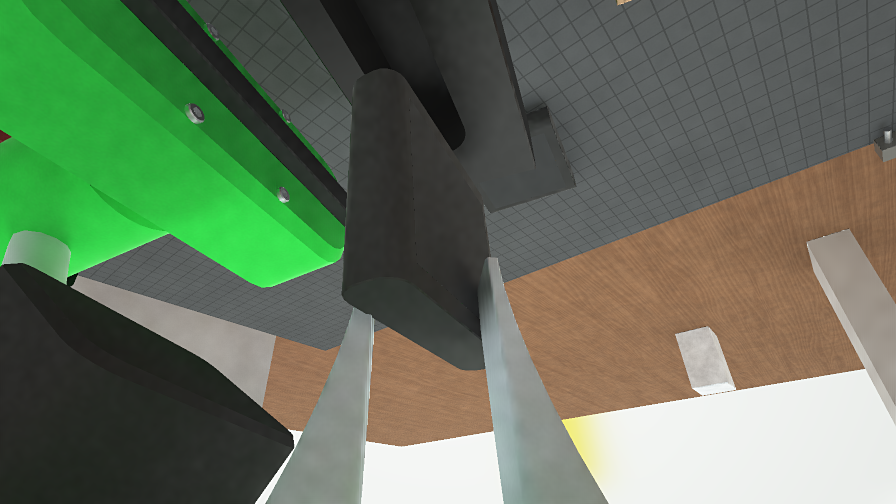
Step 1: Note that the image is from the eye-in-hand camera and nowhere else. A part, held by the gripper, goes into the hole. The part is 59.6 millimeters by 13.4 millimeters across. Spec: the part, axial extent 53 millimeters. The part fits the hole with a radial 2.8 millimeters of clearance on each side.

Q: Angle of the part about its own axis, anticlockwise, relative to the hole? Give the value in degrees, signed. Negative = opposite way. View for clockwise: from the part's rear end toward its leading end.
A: 5
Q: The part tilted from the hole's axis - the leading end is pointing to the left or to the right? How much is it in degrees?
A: Left, 3°
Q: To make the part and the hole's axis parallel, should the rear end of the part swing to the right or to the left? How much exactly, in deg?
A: Left, 3°
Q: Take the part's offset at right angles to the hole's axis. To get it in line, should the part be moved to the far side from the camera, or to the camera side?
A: To the camera side, 16.6 mm.
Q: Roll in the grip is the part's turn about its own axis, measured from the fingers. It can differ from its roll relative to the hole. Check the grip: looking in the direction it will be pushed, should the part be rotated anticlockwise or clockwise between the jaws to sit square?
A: It should be rotated clockwise between the jaws.
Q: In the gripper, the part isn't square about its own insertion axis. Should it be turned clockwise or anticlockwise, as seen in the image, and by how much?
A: clockwise, 32°
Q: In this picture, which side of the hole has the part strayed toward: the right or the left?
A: It has strayed toward the right.
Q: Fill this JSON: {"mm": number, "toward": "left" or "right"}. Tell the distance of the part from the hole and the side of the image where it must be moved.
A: {"mm": 7.5, "toward": "left"}
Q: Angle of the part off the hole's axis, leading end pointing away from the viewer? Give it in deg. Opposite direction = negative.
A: 0
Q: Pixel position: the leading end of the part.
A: [427, 154]
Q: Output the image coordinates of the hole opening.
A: [401, 71]
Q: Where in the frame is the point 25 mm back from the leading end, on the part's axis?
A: [432, 228]
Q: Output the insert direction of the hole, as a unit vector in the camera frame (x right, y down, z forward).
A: [-0.03, -0.85, 0.52]
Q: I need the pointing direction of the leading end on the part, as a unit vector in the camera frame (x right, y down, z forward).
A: [-0.08, -0.85, 0.52]
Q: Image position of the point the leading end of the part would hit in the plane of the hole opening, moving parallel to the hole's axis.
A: [427, 121]
